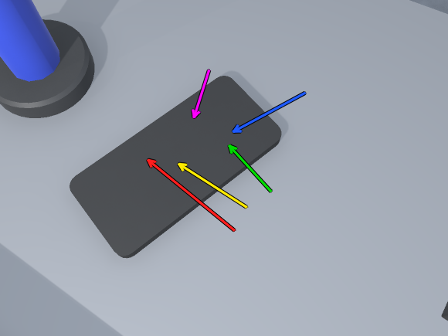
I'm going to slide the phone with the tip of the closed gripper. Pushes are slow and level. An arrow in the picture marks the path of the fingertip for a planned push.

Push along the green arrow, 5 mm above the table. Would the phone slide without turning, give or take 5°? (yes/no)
no
